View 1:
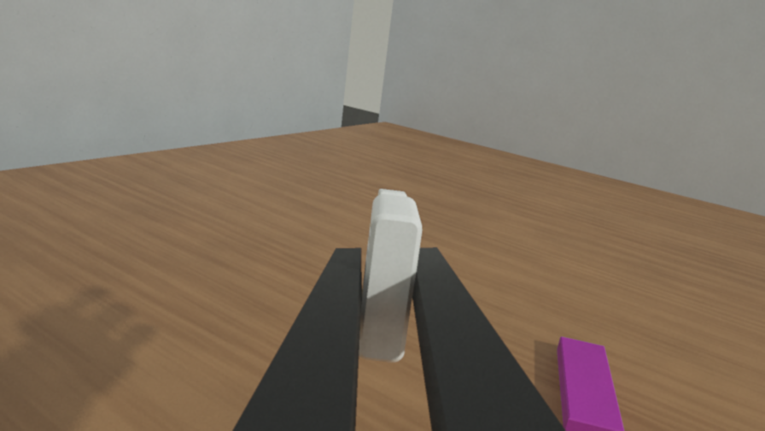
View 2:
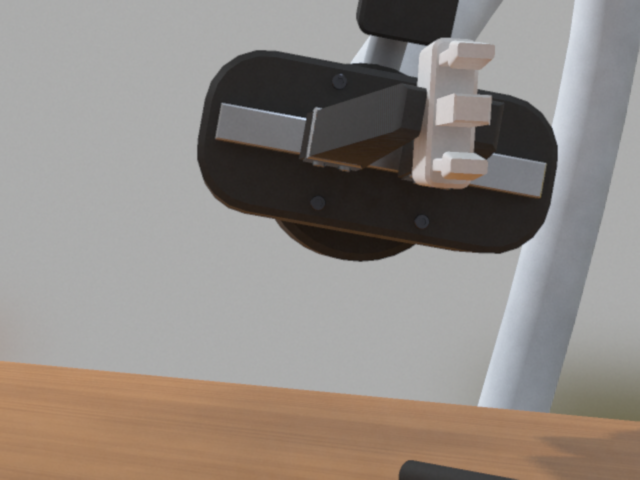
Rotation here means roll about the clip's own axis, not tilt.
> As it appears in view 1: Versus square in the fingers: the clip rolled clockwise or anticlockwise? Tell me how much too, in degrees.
7 degrees clockwise

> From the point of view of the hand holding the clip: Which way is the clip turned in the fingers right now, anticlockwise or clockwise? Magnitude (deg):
7 degrees clockwise

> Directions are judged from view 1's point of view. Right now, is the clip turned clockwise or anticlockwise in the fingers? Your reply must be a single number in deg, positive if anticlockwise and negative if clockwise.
-7
